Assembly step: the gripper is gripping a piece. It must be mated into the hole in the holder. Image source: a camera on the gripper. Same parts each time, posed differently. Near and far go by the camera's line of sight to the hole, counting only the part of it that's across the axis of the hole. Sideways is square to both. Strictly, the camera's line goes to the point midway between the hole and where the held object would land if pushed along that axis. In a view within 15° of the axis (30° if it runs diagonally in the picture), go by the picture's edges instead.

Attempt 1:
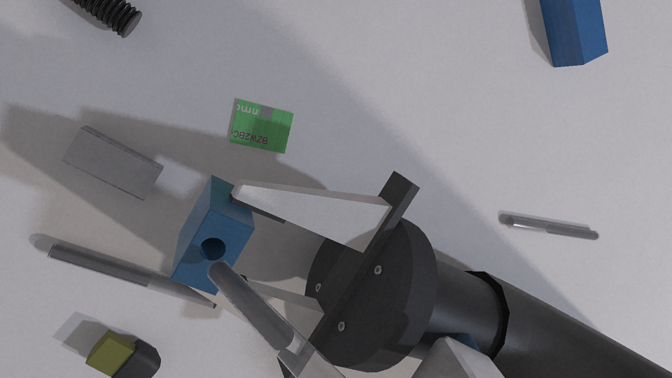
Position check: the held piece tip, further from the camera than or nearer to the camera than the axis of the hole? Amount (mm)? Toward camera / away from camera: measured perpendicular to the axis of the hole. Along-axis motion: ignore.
4.3 mm further
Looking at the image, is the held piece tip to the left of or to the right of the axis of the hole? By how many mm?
1.7 mm right
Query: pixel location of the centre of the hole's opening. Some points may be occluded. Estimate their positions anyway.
(212, 249)
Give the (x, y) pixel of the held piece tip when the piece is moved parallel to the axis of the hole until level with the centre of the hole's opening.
(217, 259)

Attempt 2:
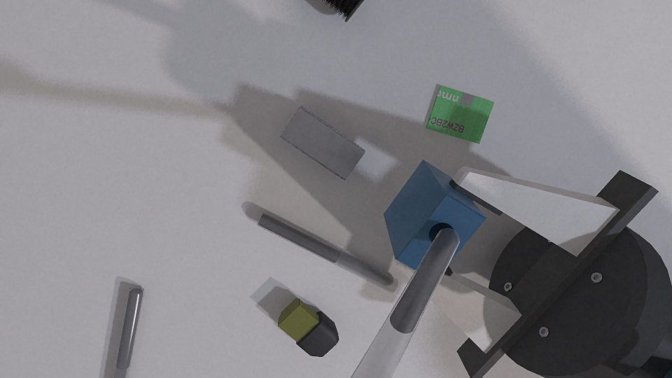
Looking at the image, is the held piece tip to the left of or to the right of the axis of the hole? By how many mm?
2.0 mm right
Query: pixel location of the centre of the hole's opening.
(441, 234)
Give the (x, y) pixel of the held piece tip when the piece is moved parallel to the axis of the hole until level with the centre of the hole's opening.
(447, 234)

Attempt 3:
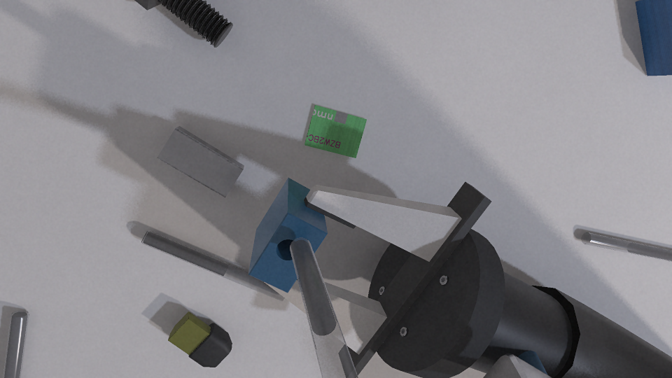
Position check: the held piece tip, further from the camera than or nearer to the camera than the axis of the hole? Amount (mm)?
4.4 mm nearer
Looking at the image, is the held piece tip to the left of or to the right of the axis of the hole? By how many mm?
4.9 mm right
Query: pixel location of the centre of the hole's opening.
(288, 250)
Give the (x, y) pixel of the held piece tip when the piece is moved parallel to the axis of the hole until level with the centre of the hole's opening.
(299, 240)

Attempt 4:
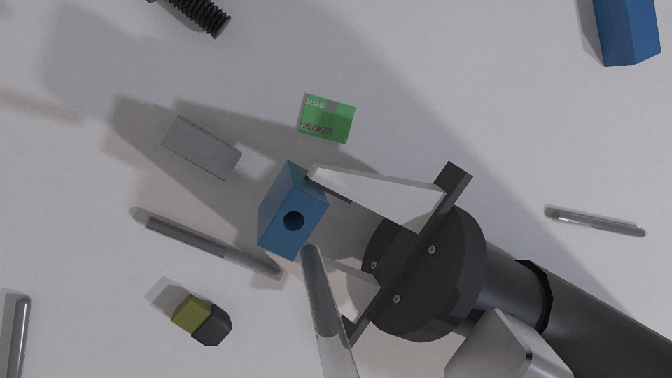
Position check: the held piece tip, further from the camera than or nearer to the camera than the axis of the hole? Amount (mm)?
3.4 mm further
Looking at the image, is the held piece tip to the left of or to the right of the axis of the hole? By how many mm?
3.8 mm right
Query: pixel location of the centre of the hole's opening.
(293, 221)
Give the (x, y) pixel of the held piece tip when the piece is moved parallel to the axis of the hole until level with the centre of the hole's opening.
(303, 226)

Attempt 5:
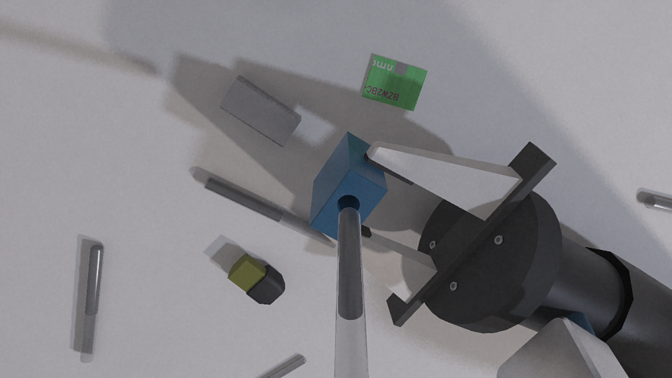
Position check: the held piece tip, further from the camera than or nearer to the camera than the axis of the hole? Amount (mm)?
3.2 mm nearer
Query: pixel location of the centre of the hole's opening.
(348, 204)
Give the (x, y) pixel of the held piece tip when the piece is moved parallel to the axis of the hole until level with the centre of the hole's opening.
(348, 198)

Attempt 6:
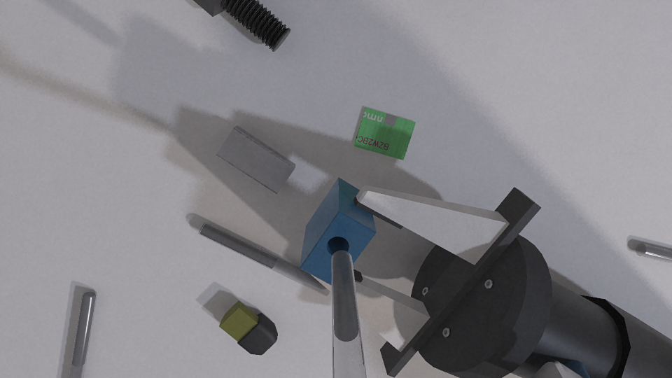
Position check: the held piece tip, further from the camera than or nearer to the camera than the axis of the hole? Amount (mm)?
0.5 mm nearer
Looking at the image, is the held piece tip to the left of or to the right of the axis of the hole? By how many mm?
1.5 mm right
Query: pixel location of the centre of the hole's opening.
(337, 246)
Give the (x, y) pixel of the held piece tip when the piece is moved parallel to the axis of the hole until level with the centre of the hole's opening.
(341, 245)

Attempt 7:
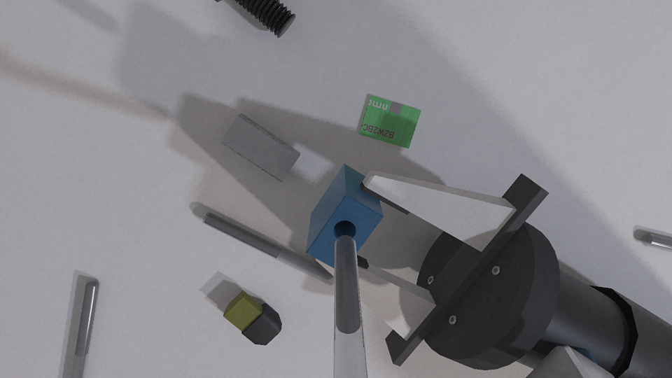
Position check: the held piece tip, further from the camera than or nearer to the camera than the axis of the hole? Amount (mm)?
0.0 mm
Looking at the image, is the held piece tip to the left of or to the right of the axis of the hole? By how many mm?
0.0 mm
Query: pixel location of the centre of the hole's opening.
(344, 230)
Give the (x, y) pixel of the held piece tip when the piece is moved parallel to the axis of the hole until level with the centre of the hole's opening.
(344, 230)

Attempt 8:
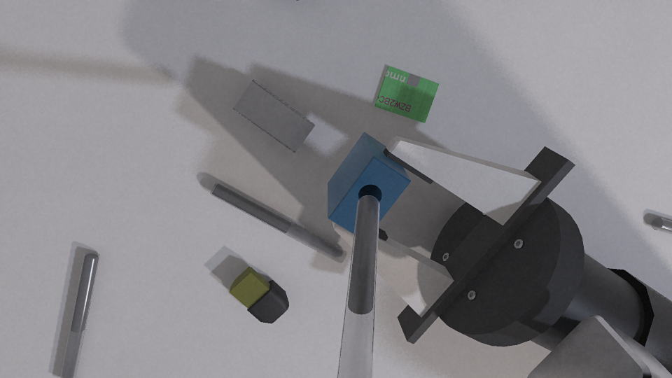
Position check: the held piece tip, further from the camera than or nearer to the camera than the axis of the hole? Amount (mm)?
1.9 mm nearer
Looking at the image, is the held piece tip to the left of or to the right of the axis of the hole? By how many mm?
1.3 mm left
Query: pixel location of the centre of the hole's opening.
(370, 195)
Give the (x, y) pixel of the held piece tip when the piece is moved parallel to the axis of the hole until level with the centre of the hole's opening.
(365, 192)
